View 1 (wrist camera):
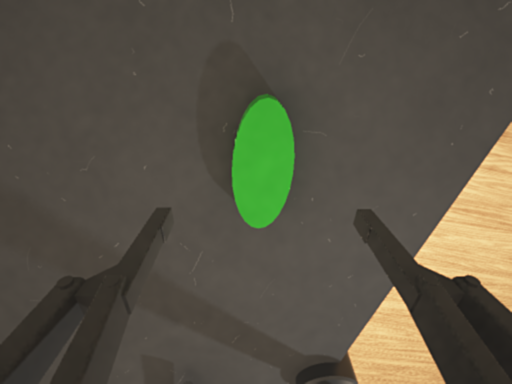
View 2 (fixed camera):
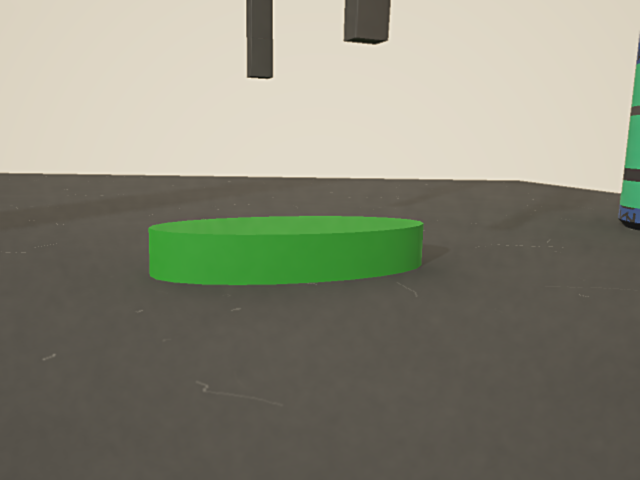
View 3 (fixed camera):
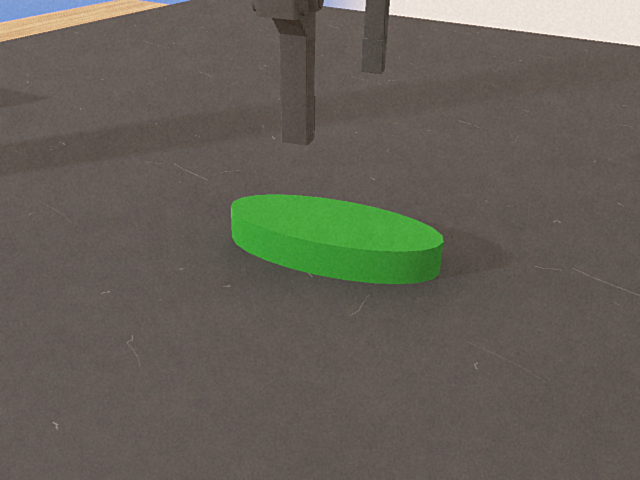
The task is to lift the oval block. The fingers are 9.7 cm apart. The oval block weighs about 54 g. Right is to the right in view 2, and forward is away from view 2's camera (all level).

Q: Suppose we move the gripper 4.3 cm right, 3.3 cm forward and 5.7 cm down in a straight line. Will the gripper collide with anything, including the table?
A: No
